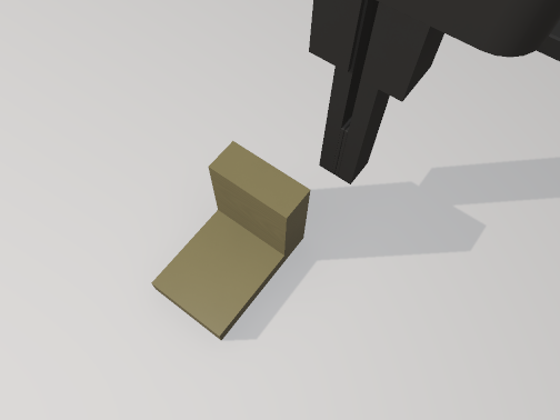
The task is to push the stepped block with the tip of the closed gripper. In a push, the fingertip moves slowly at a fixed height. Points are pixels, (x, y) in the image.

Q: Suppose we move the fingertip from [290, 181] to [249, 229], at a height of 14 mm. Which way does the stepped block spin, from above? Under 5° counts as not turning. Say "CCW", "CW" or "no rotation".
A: no rotation
